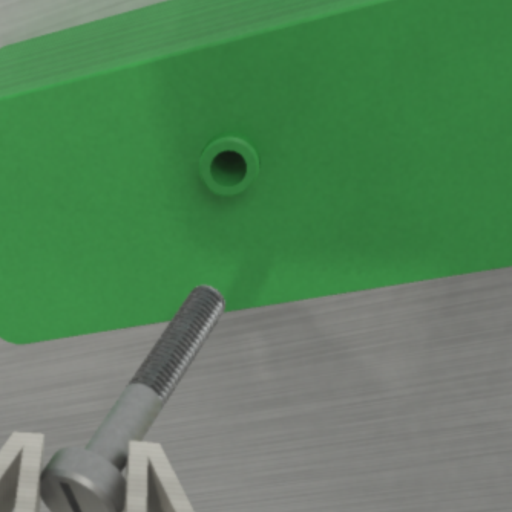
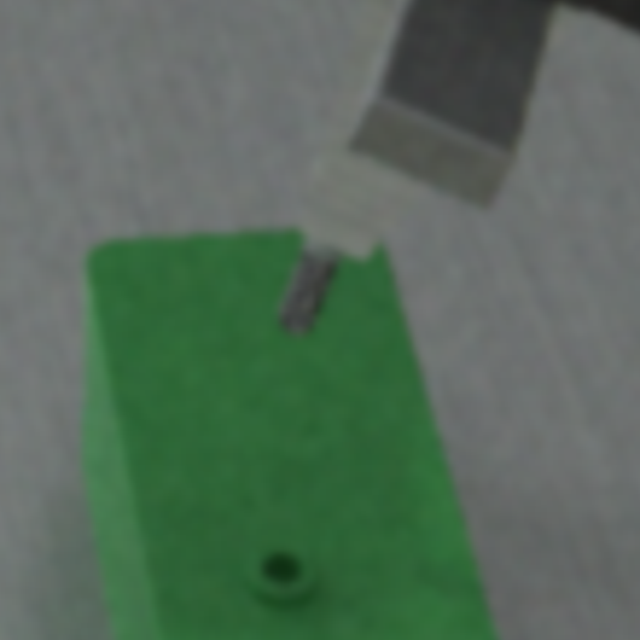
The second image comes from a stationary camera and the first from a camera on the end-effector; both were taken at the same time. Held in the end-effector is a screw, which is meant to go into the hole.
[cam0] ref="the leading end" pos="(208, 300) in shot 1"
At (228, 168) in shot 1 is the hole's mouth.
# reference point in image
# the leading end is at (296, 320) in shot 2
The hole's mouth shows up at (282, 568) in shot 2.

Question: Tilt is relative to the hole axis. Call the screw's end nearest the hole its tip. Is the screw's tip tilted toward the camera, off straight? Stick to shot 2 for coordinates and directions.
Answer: No.
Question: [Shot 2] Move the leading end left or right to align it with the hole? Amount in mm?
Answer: 0 mm
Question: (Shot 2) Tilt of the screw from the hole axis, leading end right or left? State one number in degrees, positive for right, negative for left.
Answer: -10
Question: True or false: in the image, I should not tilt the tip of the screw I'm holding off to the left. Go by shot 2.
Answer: True
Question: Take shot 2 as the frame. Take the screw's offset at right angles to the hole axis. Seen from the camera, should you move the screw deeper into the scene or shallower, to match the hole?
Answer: Shallower
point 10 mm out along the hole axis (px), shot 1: (221, 199)
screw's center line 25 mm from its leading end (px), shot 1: (94, 473)
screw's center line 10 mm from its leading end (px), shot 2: (314, 271)
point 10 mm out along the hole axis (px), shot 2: (285, 501)
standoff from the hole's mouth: 35 mm
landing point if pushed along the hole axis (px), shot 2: (285, 561)
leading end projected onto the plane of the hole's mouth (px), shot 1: (236, 170)
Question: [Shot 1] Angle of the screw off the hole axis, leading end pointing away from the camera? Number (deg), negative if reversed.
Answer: -13
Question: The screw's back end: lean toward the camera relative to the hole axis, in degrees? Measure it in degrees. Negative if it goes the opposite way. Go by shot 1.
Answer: -13
